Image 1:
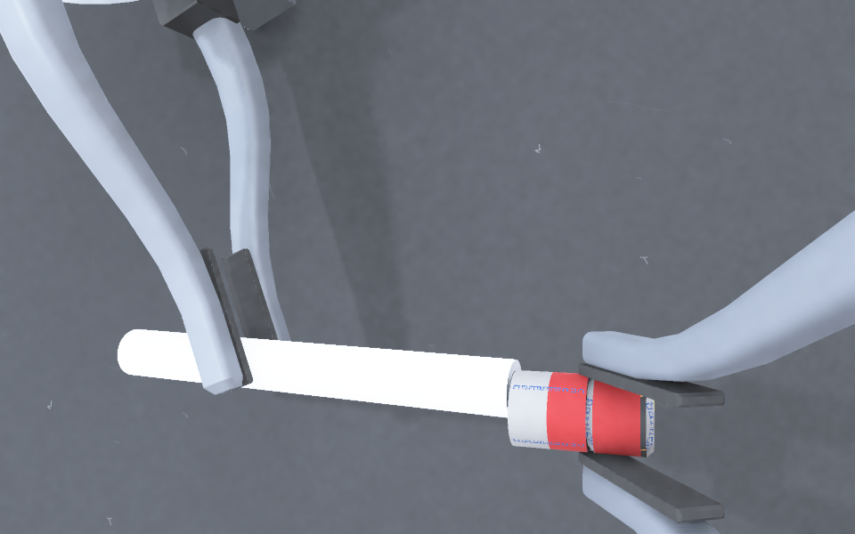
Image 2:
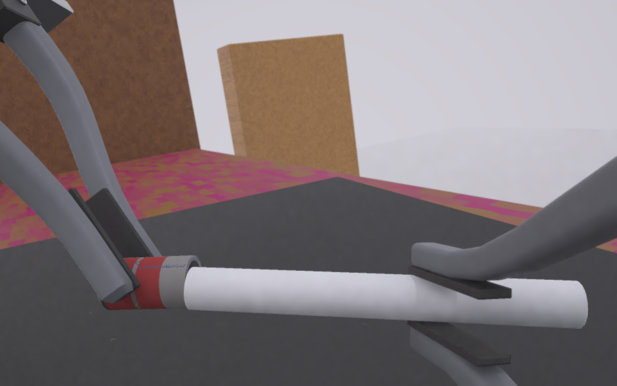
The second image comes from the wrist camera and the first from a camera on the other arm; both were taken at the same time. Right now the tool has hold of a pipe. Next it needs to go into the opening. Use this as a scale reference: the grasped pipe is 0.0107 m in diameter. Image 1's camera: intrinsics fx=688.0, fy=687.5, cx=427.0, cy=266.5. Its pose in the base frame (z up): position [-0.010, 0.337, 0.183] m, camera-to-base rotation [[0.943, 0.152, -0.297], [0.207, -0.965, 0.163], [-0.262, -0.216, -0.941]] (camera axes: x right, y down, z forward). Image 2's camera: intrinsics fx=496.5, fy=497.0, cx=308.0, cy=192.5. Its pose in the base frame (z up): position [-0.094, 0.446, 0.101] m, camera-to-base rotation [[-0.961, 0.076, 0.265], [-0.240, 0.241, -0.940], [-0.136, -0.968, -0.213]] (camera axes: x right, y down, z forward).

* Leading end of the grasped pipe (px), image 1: [514, 388]
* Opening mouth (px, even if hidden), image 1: [515, 407]
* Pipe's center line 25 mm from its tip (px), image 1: [392, 376]
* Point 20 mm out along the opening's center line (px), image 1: [413, 400]
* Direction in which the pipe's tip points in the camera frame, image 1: [0.92, 0.03, -0.39]
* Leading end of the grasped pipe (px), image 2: [192, 288]
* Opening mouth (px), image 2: [194, 281]
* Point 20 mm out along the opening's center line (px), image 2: [269, 279]
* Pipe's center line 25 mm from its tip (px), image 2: [288, 292]
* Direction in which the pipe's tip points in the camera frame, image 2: [-0.99, -0.01, 0.14]
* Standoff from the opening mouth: 0 mm
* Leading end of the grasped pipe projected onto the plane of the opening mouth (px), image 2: [190, 288]
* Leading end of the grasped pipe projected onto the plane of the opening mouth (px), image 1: [517, 388]
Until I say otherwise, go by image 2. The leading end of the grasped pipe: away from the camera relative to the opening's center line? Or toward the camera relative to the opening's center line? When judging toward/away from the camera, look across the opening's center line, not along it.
Toward
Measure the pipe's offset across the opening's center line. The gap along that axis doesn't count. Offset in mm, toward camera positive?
3 mm
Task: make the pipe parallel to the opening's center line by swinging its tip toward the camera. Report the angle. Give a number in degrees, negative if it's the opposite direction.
1
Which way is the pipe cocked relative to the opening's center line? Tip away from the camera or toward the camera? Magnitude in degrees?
1 deg away
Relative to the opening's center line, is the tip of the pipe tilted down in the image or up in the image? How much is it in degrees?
4 deg up
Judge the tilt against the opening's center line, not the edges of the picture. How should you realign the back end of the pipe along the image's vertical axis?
Tilt it up
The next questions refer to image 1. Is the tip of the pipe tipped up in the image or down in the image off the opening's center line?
Down
